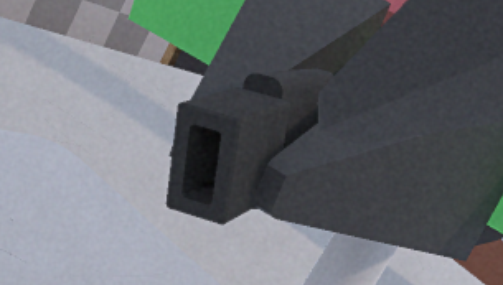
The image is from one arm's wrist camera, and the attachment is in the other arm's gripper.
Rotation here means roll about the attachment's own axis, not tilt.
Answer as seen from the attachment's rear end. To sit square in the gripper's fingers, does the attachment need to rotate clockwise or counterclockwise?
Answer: Counterclockwise
